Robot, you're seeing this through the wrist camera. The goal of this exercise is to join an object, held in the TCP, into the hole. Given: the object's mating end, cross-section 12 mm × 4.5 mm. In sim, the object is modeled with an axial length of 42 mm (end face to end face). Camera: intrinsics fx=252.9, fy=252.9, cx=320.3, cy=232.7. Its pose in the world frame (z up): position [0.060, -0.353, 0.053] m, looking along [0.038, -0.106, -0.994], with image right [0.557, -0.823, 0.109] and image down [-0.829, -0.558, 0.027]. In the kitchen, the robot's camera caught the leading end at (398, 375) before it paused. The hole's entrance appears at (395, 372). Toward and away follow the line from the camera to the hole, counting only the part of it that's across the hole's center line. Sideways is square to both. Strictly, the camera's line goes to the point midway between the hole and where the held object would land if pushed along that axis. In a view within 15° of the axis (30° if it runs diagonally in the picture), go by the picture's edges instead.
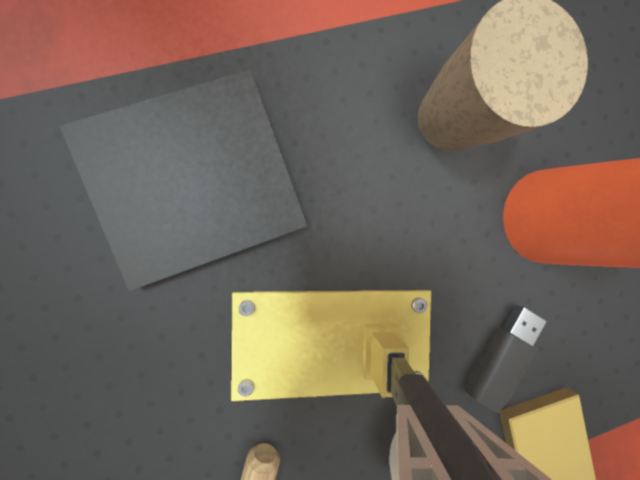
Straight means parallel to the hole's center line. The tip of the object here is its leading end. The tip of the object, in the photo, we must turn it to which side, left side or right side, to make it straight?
left

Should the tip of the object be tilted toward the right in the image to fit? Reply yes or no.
no

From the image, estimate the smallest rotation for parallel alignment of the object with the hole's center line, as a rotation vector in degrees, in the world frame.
[5, 2, 0]

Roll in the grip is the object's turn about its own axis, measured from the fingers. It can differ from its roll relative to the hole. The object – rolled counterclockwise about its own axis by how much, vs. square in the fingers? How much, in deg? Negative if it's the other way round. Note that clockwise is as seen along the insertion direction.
0

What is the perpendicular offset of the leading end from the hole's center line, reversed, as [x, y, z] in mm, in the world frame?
[0.0, 0.0, 0.0]

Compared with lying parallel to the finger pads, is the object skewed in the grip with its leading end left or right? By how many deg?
0°

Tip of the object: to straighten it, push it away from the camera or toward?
Toward

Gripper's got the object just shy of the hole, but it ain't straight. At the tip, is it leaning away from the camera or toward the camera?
Away

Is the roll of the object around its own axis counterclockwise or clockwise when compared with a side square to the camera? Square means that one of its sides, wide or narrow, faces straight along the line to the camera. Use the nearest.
Clockwise

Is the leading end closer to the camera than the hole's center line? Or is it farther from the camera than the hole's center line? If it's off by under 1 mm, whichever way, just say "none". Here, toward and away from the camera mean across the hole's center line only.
none

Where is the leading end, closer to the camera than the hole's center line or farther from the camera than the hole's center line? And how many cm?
0.0 cm
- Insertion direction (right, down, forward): [-0.11, -0.03, 0.99]
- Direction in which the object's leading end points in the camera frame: [-0.01, -0.01, 1.00]
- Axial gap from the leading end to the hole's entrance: 0.2 cm
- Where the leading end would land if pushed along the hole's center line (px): (395, 372)
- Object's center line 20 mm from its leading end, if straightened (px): (431, 422)
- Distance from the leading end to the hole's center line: 0.0 cm
